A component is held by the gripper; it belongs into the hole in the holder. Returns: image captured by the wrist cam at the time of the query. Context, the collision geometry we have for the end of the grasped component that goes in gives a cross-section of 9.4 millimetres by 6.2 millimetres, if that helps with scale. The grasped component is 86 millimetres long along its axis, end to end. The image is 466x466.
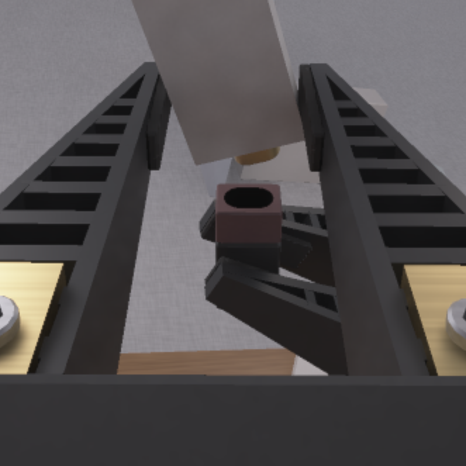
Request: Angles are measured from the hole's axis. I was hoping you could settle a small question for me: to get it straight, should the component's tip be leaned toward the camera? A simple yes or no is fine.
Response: Yes
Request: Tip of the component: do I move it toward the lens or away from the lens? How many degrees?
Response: Toward the lens, 3.3°
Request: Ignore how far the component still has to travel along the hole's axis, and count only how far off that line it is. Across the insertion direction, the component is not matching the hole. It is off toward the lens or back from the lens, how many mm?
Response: Back from the lens, 3 mm.
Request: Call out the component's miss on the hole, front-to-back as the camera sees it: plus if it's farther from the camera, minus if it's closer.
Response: +3 mm
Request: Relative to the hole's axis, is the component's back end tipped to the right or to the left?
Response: left
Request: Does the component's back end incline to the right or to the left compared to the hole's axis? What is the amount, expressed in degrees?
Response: left, 16.1°
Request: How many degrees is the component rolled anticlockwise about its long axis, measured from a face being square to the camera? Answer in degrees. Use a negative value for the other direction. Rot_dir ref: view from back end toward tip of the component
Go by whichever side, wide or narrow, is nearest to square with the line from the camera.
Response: -9.0
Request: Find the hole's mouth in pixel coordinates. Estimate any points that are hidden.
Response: [248, 197]
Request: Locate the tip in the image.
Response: [258, 154]
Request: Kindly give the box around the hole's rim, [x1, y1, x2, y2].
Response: [224, 187, 273, 208]
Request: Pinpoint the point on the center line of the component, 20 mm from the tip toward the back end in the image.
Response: [230, 70]
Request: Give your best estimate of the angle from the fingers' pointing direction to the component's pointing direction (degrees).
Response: 87.3°
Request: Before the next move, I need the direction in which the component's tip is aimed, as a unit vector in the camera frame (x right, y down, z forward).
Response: [0.27, 0.84, 0.48]
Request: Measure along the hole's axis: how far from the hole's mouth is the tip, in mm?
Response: 9 mm
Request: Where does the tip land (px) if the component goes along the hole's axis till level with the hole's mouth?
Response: [257, 189]
